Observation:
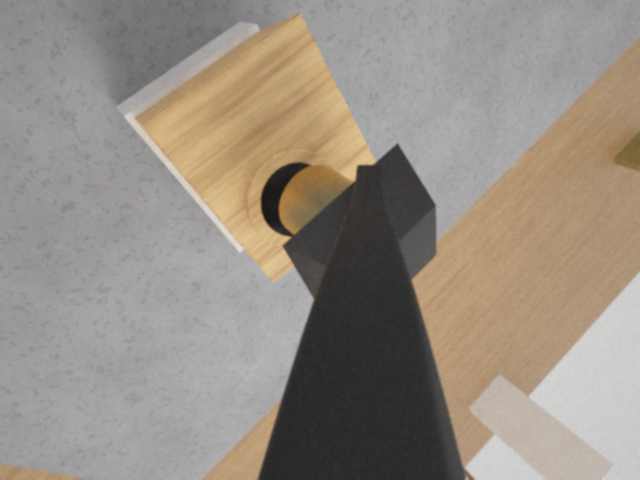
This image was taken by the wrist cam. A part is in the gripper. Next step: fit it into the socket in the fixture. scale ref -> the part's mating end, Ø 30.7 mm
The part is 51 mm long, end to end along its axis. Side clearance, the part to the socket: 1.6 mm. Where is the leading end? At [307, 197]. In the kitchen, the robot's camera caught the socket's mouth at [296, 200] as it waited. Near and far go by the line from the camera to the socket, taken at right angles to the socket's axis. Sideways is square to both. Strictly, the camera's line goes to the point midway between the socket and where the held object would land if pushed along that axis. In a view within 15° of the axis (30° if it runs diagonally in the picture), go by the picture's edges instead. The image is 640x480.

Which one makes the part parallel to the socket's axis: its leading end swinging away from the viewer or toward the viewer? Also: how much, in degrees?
Away, 23 degrees
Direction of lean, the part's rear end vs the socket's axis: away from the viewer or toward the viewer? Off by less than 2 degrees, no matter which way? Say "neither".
Away
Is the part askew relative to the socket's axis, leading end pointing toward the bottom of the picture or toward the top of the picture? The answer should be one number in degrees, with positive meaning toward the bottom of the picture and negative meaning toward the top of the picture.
-7
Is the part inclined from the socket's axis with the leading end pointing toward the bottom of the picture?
No
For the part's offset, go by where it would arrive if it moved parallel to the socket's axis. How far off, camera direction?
2.9 mm too close to the camera.
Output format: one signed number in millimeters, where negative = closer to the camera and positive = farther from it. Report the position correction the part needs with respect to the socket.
2.9
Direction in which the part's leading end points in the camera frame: [-0.65, -0.52, 0.55]
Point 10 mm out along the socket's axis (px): [306, 205]
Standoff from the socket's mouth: 13.4 mm
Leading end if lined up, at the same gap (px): [309, 207]
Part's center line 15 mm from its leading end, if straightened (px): [324, 206]
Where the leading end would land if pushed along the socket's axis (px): [294, 191]
